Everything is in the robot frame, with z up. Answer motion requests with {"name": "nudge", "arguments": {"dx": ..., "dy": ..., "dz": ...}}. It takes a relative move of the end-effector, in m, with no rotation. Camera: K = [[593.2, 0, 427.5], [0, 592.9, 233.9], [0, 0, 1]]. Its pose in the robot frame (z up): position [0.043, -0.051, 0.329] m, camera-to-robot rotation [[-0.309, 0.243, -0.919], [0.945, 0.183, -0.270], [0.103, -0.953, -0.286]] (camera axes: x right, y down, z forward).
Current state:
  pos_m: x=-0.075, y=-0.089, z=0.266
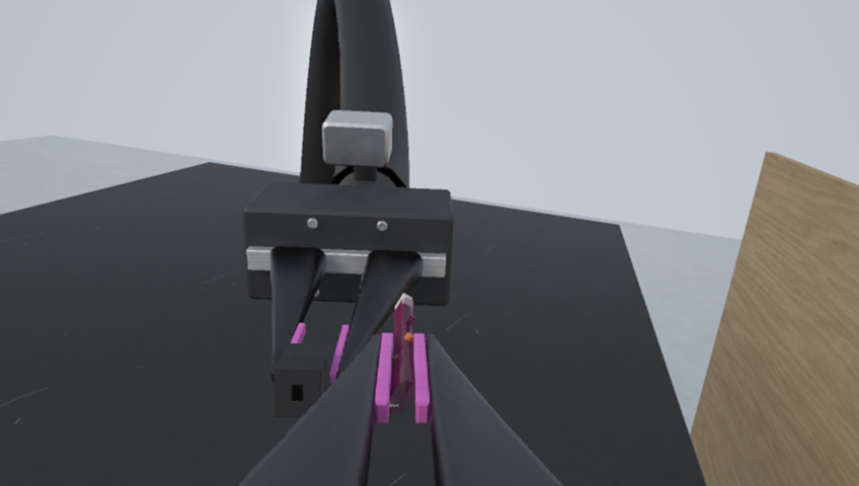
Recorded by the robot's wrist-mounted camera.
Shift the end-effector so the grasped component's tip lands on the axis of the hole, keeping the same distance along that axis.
{"name": "nudge", "arguments": {"dx": 0.014, "dy": -0.027, "dz": -0.035}}

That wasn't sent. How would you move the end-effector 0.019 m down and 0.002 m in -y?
{"name": "nudge", "arguments": {"dx": 0.000, "dy": -0.002, "dz": -0.019}}
